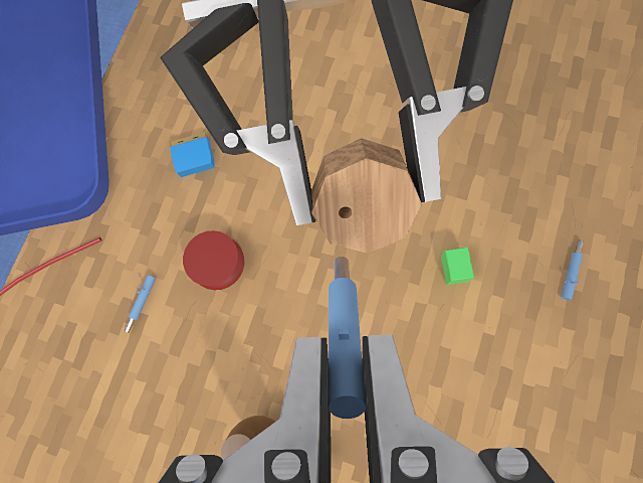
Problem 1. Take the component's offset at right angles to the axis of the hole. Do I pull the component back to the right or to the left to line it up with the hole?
right
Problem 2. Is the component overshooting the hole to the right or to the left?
left
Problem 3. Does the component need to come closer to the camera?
Yes.
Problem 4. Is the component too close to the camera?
No.
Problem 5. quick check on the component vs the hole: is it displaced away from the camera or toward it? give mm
away from the camera, 1.6 mm
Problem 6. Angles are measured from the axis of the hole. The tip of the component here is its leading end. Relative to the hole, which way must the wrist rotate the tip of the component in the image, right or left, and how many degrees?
Left, 2.1 degrees
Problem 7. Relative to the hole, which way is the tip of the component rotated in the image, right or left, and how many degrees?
Right, 2.1 degrees
